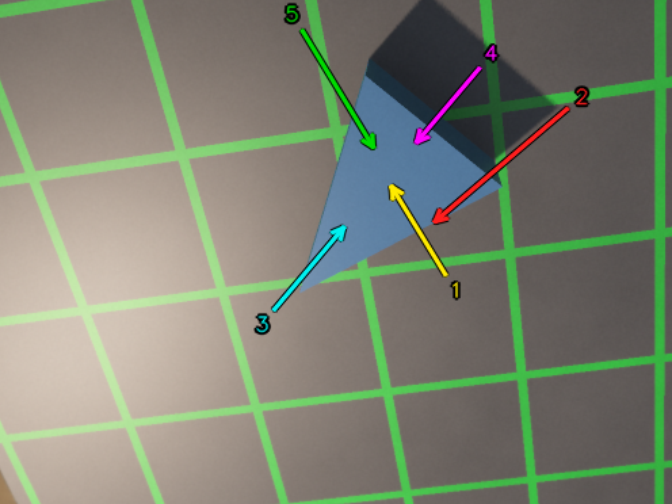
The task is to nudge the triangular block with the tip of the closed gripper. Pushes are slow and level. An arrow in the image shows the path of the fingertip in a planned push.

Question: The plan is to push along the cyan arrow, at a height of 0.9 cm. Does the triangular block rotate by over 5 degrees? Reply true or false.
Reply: false
